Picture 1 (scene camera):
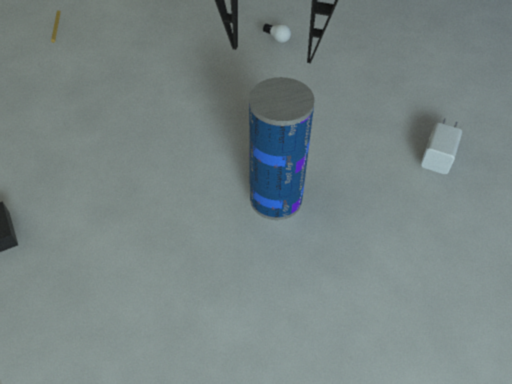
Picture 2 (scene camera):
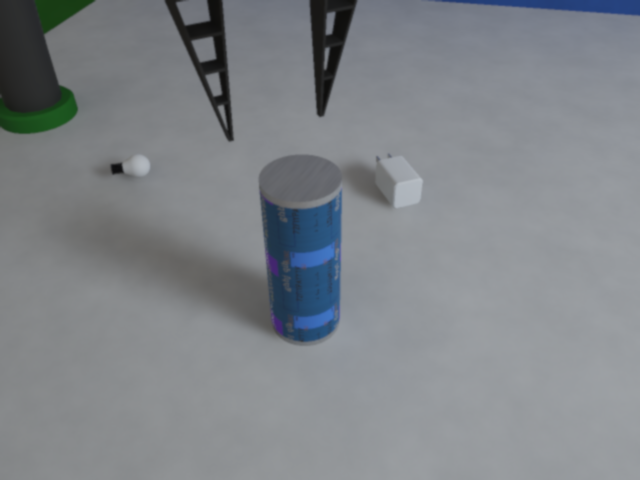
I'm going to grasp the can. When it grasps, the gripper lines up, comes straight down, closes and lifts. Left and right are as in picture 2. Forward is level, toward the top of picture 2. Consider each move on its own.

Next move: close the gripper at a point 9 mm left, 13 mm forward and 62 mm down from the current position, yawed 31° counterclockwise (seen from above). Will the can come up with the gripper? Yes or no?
No

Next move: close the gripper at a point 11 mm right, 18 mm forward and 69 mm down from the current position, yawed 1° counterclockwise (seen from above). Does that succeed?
No

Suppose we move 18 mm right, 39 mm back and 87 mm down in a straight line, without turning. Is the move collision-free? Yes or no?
No

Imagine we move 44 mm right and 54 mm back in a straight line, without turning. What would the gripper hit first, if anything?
Nothing

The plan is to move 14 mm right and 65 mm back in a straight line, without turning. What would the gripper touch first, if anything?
Nothing
